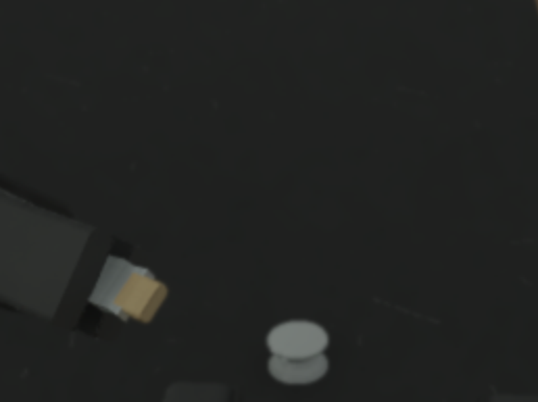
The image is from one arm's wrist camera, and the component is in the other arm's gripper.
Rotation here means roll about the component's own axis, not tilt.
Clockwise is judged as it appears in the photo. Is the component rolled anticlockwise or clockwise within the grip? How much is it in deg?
clockwise, 14°

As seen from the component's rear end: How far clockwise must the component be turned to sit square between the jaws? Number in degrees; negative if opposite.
14

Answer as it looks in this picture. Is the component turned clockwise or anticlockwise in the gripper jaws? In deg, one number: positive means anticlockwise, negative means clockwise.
-14
